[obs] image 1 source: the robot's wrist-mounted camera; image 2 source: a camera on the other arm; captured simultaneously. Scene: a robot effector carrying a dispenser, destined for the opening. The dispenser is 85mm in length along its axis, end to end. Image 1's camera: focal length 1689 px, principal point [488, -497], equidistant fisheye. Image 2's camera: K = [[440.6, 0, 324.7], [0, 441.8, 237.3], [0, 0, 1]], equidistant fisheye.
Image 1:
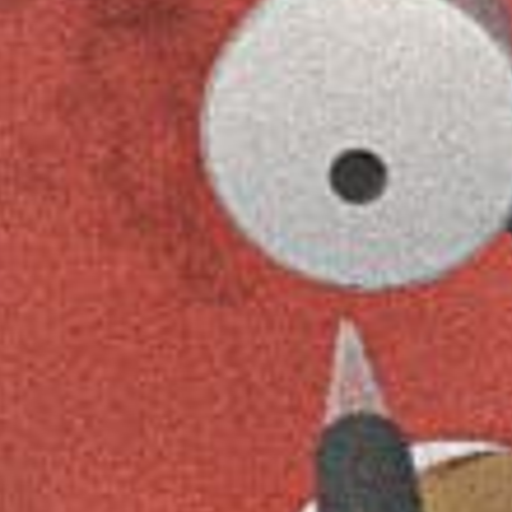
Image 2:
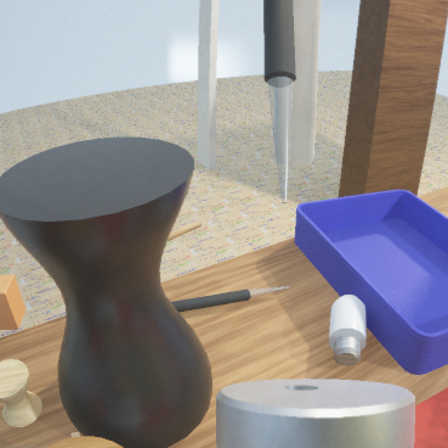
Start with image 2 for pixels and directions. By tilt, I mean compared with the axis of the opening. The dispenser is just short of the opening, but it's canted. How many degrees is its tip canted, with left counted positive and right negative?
-4°
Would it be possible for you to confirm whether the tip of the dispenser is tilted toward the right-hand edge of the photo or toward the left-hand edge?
It is tilted toward the right-hand edge.
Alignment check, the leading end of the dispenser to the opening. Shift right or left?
right
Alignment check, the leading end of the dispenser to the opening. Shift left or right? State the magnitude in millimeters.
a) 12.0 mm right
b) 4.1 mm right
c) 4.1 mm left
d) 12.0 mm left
b
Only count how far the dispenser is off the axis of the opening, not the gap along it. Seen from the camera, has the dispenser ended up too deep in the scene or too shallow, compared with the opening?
Too deep
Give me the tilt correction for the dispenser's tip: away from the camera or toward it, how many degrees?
Toward the camera, 4°
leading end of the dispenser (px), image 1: [346, 327]
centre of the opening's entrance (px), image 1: [358, 176]
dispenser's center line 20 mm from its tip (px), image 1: [356, 409]
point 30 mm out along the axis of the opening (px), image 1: [341, 251]
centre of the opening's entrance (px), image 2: [301, 387]
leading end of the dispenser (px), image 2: [284, 202]
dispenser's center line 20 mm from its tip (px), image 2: [281, 115]
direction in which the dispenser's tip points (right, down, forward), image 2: [0.06, 0.99, -0.12]
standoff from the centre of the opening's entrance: 38.2 mm
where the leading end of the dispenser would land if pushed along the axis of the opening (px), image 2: [281, 385]
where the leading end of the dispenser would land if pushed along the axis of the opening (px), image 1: [366, 218]
